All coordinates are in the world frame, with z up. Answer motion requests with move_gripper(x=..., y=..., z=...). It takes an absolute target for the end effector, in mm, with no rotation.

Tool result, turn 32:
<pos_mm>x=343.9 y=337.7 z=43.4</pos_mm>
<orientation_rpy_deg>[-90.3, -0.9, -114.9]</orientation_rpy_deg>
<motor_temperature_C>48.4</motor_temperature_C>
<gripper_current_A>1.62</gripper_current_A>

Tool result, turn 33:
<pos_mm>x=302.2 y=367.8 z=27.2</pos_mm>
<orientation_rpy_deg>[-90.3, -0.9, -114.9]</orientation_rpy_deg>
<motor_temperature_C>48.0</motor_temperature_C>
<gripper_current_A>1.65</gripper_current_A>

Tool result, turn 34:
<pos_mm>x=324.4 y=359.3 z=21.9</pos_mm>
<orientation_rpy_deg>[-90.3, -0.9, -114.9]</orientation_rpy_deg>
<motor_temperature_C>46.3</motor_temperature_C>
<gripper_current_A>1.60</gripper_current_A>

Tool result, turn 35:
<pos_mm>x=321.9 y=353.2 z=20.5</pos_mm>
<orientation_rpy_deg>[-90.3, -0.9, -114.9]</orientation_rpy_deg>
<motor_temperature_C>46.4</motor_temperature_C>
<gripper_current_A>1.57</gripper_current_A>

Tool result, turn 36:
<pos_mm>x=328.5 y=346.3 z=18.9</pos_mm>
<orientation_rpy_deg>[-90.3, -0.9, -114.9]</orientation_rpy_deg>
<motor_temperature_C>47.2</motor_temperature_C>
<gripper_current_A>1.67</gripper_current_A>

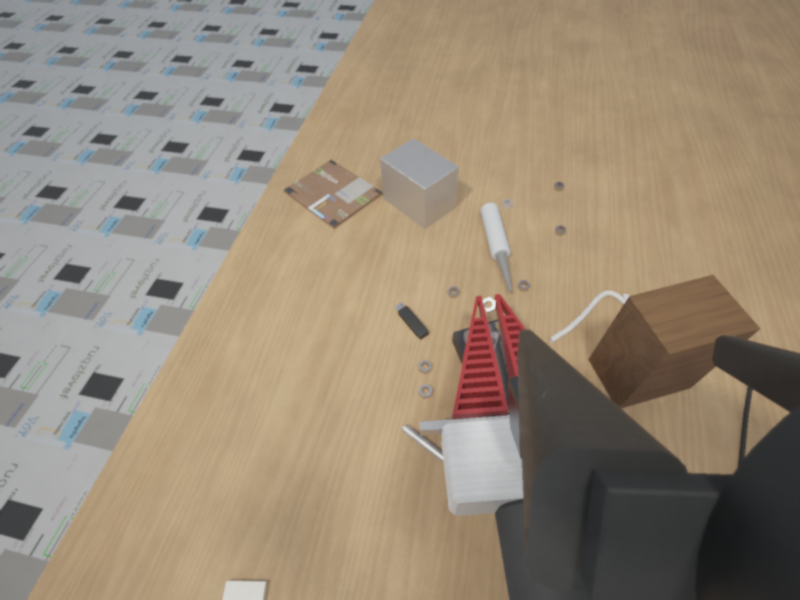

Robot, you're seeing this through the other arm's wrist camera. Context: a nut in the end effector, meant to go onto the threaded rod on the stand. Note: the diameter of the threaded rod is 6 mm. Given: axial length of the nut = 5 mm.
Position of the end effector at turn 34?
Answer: x=324.4 y=359.3 z=21.9
